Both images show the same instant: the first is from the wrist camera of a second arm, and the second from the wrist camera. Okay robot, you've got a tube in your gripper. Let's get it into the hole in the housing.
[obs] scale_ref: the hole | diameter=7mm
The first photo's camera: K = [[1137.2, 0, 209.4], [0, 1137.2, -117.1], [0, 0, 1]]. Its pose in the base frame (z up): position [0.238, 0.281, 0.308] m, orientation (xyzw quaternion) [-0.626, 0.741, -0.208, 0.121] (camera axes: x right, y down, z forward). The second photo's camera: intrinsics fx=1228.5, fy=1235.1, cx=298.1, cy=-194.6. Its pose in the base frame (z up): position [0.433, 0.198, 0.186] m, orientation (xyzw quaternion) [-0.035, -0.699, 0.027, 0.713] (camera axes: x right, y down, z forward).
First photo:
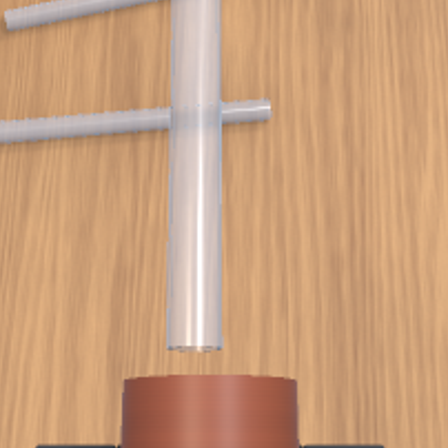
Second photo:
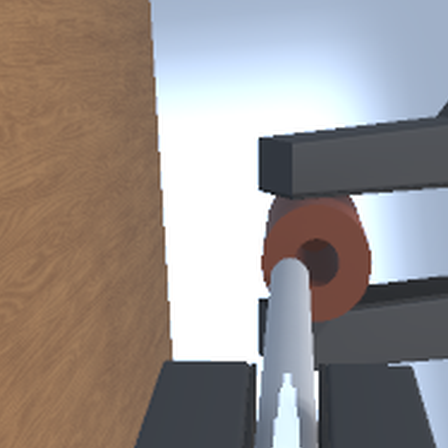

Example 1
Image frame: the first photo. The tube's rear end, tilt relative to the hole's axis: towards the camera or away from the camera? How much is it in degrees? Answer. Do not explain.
0°

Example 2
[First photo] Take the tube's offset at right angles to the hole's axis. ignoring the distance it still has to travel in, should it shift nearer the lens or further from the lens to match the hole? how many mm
nearer the lens, 4.1 mm

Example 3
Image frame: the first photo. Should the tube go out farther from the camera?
No

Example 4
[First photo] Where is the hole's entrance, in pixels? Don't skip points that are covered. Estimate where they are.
[209, 381]

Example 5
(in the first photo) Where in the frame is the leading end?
[194, 348]

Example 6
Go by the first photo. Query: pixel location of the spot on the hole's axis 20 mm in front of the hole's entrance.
[209, 177]

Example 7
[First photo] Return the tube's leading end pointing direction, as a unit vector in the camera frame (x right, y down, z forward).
[0.00, 0.89, -0.46]

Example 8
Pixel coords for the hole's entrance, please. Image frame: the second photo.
[316, 262]

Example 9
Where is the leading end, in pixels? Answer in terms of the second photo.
[289, 278]

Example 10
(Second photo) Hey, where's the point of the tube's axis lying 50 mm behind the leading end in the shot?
[288, 368]

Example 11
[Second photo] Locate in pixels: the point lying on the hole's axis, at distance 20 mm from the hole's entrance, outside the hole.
[319, 290]

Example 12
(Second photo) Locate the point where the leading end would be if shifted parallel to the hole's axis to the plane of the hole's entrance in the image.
[289, 273]

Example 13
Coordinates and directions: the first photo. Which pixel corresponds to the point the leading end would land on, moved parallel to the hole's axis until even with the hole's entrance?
[194, 384]
